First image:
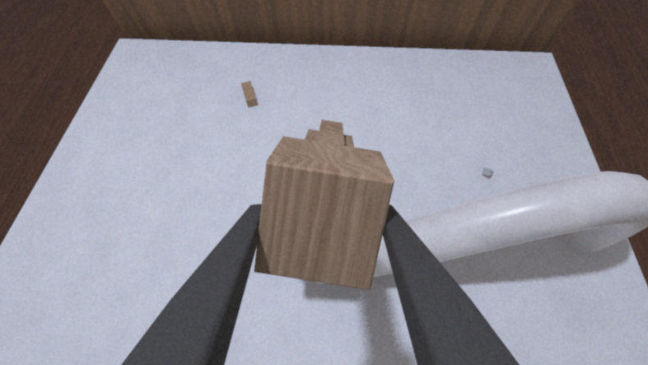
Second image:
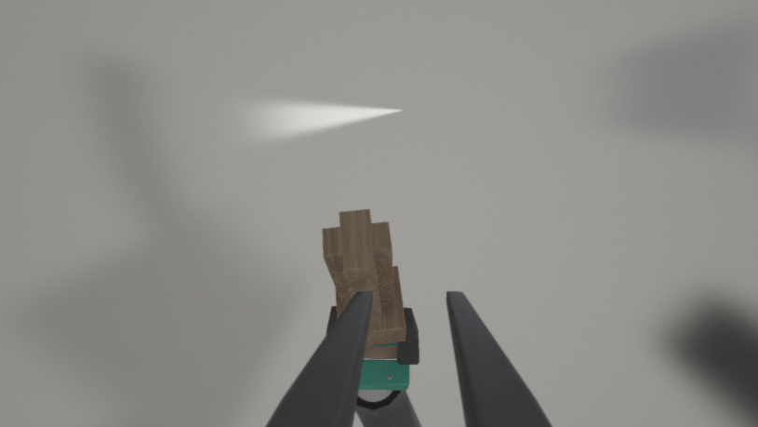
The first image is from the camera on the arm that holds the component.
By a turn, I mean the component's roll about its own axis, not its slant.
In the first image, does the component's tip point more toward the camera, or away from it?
away

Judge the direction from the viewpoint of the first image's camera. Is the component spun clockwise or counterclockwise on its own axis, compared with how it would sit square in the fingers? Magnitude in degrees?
clockwise, 8°
